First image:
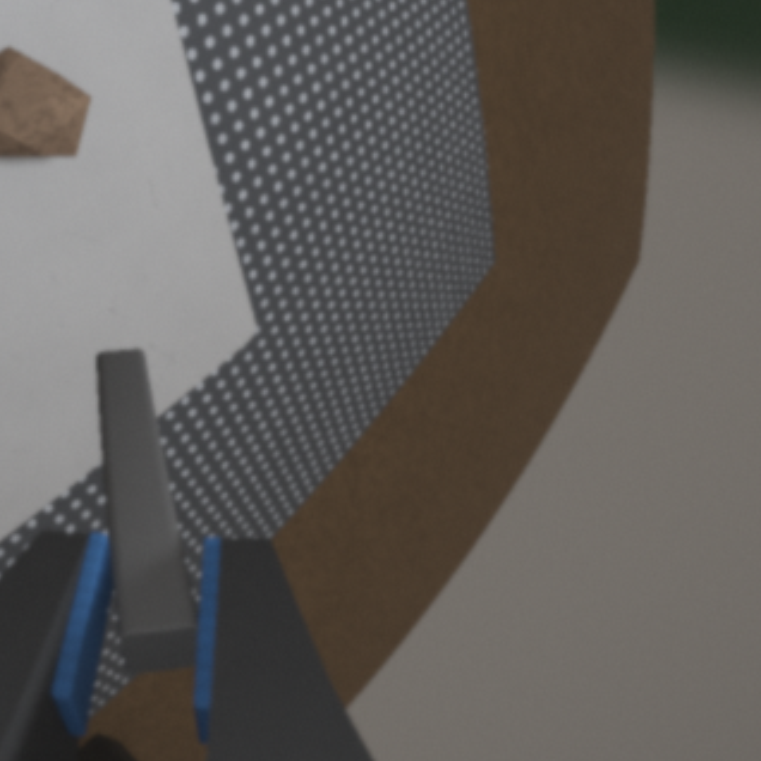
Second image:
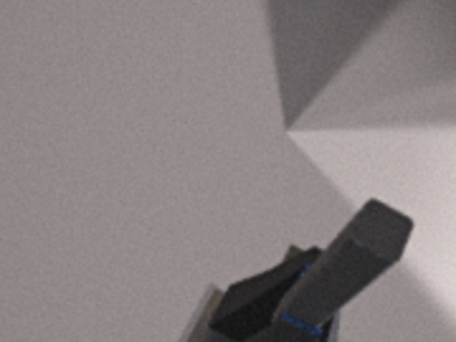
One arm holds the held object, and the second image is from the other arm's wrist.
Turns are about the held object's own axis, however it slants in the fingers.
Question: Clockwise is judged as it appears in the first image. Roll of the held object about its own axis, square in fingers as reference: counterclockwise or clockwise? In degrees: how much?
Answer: 0°
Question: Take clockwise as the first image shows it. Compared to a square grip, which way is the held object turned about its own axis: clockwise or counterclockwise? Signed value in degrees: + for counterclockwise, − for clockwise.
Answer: 0
